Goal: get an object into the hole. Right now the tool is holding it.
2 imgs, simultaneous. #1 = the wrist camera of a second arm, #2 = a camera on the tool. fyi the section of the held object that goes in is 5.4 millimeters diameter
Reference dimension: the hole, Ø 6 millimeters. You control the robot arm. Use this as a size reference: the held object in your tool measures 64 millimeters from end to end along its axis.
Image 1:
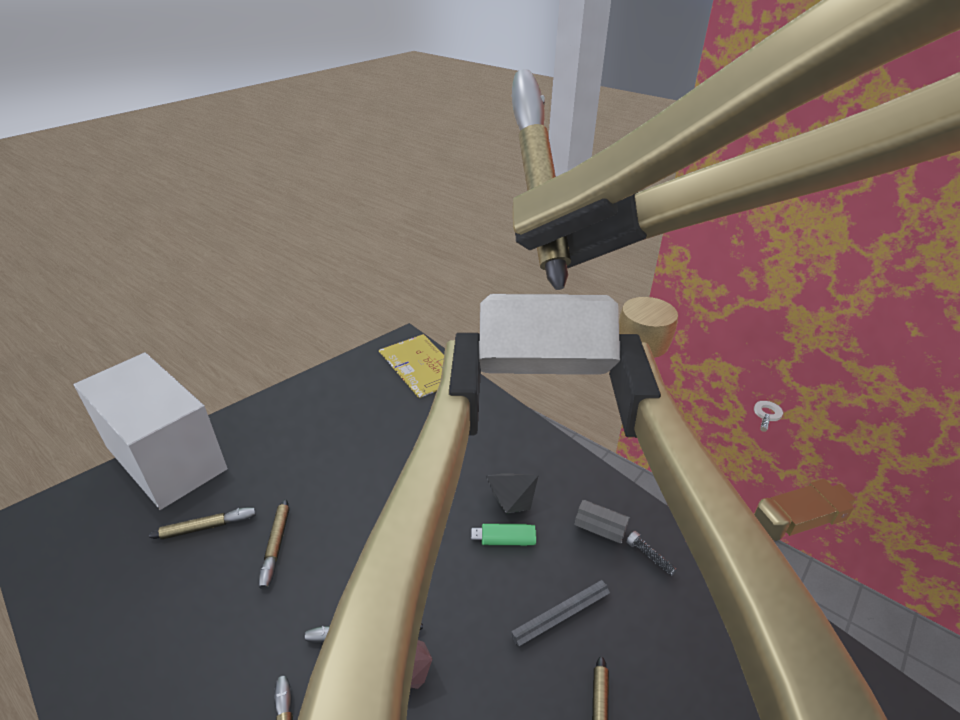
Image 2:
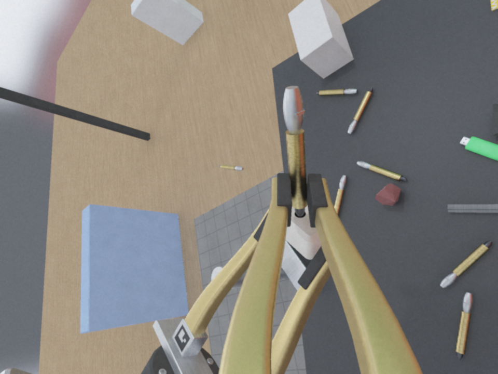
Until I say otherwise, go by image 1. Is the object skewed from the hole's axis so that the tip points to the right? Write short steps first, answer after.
Tip at (559, 288)
50 mm back along its center line: (530, 117)
If it were straight, that would be at (557, 107)
The difference has a component of 27.9 px to the left
At about 3.75 px/mm, that's 27.9 / 3.75 = 7.4 mm
Its tail end leans asin(7.4 / 50) = 9° that way, so its tip points to the right
Answer: yes

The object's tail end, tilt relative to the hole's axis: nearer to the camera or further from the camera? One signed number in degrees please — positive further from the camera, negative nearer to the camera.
3

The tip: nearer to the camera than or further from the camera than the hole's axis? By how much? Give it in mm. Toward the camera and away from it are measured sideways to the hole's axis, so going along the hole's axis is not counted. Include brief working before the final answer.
Image 1: tip at (559, 288), hole at (547, 302)
Image 2: tip at (300, 214), hole at (300, 213)
Let g be the gap along the axis, d the offset away from image 1's camera, and s the offset to the right in image 1
s ≈ 3.1 mm
In image 1 it looks 3.5 mm out along the axis: 0.96 g - 0.28 d = 3.5
In image 2 it looks 0.0 mm across the axis (right is positive): 0.81 d + 0.59 s = 0.0
Solving: g = 3.0 mm, d = -2.3 mm
Answer: 2.3 mm nearer

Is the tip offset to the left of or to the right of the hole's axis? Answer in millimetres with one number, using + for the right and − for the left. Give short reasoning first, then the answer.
Tip at (559, 288), hole at (547, 302)
Gap along the axis ≈ 3.0 mm
Pushed straight in, it lands at (559, 299)
Its miss has a component of 12.4 px to the right
Scale that way ≈ 4.02 px/mm
Offset = 12.4 / 4.02 = 3.1 mm
Answer: 3.1

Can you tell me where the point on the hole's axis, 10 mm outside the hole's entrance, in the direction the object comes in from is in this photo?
(547, 264)

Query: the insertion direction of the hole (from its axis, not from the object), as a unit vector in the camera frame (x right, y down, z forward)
[-0.02, 0.98, -0.19]

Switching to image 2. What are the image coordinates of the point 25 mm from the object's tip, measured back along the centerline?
(297, 171)

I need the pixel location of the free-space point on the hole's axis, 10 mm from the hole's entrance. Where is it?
(299, 199)

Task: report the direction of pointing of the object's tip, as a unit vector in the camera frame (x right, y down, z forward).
[0.14, 0.85, 0.51]

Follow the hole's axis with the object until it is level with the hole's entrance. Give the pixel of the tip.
(300, 219)

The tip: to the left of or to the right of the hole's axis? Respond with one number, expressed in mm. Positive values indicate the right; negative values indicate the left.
0.0

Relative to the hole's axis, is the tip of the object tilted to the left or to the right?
right

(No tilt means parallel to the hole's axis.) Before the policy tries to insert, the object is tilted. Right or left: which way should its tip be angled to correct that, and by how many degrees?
Left, 2 degrees
